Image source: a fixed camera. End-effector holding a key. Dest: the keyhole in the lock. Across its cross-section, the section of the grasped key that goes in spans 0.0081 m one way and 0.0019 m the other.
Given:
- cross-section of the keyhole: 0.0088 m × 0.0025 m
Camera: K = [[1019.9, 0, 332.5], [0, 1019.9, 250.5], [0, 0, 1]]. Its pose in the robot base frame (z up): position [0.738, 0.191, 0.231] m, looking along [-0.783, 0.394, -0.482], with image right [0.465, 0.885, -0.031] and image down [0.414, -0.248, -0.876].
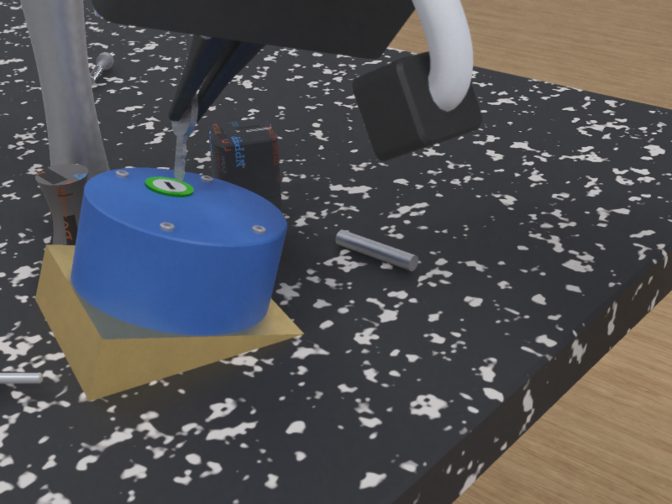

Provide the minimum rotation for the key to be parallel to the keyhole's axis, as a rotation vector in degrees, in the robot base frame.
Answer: [2, 19, -6]

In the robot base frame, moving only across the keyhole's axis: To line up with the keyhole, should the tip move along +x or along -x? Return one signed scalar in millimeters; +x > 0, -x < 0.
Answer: -1.1

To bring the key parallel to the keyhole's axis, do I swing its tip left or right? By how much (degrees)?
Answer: left, 6°

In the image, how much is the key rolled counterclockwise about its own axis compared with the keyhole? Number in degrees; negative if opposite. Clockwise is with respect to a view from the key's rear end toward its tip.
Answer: 0

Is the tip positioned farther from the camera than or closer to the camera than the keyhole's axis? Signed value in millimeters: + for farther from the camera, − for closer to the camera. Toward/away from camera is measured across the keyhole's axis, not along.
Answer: 0.3

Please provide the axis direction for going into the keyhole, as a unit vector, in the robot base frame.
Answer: [0.00, -0.29, -0.96]

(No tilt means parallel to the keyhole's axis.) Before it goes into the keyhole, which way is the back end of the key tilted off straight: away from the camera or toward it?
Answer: The back end is tilted 19° away from the camera.
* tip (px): (179, 180)
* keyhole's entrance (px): (169, 185)
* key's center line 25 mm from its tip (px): (183, 121)
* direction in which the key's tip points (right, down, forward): [-0.08, 1.00, 0.03]
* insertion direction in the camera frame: [-0.23, 0.91, 0.35]
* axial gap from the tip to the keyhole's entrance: 2.7 mm
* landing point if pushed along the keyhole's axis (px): (178, 186)
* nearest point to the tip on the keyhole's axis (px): (170, 179)
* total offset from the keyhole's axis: 3.5 mm
